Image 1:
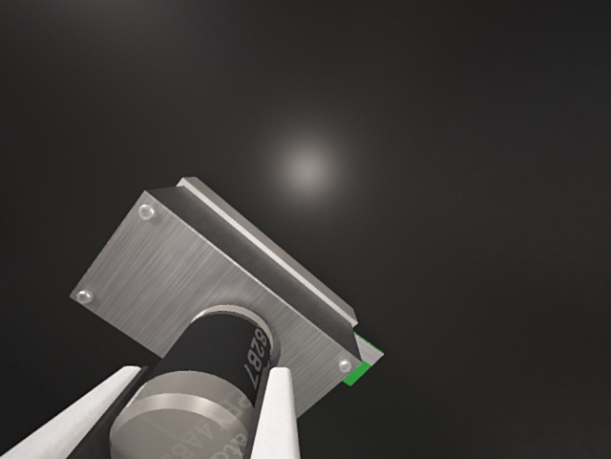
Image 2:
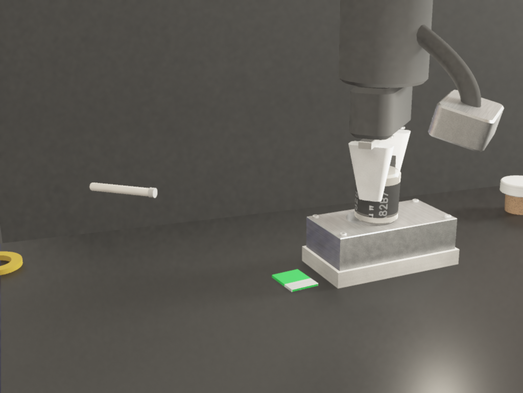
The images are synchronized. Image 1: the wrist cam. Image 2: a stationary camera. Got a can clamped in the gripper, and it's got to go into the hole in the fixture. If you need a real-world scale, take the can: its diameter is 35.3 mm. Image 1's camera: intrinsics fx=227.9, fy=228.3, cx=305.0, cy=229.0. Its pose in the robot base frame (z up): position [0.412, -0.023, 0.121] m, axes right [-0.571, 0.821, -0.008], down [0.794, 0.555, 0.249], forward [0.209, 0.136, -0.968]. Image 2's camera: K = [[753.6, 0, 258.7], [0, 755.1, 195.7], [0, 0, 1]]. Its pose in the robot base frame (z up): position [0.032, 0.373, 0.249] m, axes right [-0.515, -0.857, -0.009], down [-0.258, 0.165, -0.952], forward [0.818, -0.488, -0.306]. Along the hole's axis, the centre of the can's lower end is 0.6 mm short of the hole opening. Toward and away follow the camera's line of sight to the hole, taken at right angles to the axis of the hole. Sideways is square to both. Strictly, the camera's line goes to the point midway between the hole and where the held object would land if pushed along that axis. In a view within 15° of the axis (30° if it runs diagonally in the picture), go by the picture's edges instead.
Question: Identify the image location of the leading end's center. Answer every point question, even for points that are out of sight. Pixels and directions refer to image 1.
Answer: (231, 340)

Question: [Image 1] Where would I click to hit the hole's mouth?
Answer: (233, 348)

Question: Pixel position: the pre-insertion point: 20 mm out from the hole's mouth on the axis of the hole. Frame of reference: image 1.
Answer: (214, 392)

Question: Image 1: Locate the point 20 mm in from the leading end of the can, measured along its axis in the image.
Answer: (212, 382)

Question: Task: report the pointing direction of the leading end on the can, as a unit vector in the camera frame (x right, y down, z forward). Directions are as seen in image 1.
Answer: [0.00, -0.23, 0.97]

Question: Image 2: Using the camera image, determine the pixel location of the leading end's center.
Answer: (375, 217)

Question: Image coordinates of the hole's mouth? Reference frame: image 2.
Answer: (370, 217)

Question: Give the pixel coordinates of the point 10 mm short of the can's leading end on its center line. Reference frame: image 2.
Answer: (376, 206)

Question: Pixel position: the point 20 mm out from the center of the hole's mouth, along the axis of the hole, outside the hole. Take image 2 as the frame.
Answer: (371, 194)

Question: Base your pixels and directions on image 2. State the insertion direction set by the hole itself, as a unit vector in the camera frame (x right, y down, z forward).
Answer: [0.01, 0.95, 0.31]

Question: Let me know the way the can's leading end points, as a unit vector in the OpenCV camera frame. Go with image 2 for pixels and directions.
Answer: [-0.01, 0.95, 0.33]

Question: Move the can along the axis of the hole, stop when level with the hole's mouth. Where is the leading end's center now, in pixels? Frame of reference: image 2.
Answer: (375, 218)

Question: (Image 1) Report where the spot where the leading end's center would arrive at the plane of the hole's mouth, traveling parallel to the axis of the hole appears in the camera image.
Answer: (231, 339)

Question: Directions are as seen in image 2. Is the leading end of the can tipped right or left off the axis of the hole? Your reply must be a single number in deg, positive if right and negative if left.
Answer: -1

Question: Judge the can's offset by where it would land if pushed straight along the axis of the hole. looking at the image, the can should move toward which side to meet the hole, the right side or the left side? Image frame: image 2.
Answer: the left side

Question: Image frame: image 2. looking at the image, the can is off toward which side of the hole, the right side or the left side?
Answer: the right side

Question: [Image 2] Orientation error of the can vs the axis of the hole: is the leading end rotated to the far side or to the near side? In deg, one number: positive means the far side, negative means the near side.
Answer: 1

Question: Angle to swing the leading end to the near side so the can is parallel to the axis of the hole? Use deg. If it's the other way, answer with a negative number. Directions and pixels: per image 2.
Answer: 1
